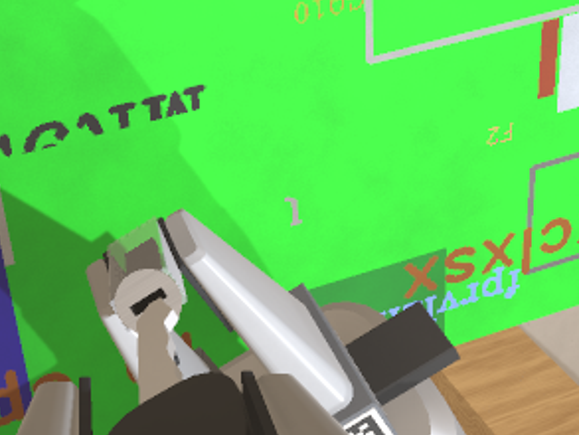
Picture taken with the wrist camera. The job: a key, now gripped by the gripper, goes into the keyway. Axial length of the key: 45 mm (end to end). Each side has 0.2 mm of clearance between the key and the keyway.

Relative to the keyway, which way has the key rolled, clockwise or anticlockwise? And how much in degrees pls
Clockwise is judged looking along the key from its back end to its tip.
Clockwise, 1 degree
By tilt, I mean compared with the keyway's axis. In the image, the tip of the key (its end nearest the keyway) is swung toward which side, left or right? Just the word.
right
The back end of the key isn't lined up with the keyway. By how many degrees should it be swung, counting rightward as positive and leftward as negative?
+2°
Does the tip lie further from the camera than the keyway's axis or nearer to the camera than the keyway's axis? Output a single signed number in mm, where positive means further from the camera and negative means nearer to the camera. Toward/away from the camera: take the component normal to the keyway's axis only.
-12.1
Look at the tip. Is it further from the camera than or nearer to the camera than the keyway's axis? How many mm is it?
Nearer, 12.1 mm
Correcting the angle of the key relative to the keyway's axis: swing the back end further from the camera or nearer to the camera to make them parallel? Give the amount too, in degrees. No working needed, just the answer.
Nearer, 1 degree
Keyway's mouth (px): (148, 301)
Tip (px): (157, 305)
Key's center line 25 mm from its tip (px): (166, 406)
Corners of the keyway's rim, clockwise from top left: (129, 306), (161, 286), (167, 296), (135, 316)
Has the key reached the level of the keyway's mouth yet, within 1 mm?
No
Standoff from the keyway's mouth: 26.2 mm
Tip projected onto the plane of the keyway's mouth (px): (147, 239)
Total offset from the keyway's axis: 12.2 mm
